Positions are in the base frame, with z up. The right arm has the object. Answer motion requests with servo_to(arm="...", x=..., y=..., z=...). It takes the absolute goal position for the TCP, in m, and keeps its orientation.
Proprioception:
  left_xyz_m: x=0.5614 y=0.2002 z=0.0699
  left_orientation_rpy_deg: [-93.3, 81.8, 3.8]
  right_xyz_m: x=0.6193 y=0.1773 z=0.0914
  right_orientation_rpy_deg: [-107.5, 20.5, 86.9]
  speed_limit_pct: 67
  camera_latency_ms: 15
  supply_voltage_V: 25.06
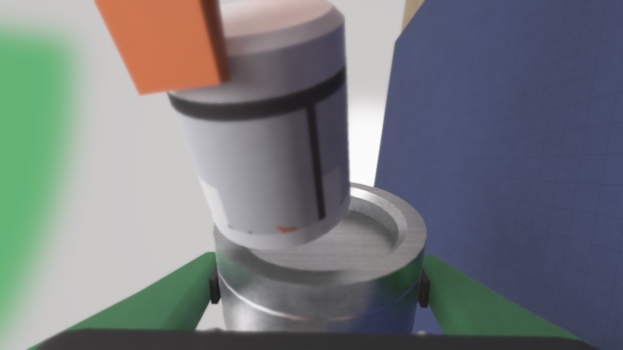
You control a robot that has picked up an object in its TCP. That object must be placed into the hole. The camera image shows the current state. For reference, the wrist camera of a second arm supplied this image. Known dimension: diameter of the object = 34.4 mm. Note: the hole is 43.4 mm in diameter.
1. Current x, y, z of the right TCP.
x=0.6193 y=0.1773 z=0.0914

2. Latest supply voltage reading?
25.06 V
